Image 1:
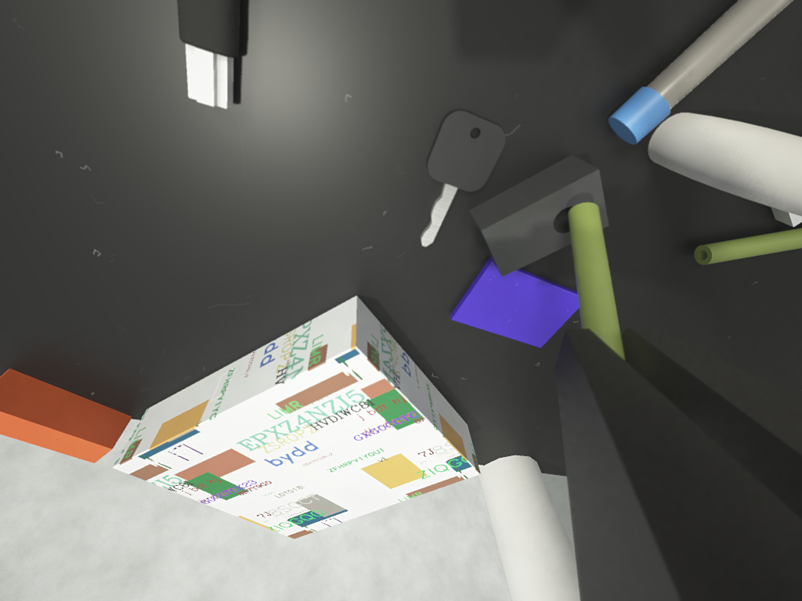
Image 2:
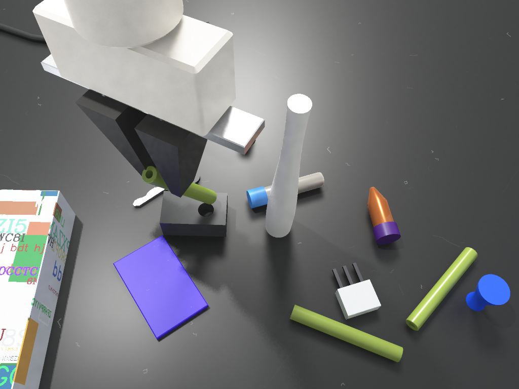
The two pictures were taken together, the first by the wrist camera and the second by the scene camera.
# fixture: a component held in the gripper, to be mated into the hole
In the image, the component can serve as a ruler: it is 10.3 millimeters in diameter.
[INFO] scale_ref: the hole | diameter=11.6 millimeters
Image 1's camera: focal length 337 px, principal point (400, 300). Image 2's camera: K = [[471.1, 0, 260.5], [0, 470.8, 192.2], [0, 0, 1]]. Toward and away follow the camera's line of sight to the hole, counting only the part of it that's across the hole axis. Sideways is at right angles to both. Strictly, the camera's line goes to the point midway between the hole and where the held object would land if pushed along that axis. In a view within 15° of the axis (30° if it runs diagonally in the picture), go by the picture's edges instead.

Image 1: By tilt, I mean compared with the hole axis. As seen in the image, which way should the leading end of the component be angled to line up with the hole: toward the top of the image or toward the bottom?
bottom

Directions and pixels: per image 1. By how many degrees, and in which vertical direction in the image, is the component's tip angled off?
29° up

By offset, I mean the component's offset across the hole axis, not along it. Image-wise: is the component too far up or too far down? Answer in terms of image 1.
Too far up

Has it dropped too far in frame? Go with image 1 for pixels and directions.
No

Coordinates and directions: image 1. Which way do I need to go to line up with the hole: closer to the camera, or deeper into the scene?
Deeper into the scene.

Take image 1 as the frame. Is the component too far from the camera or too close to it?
Too close to the camera, by 3.9 mm.
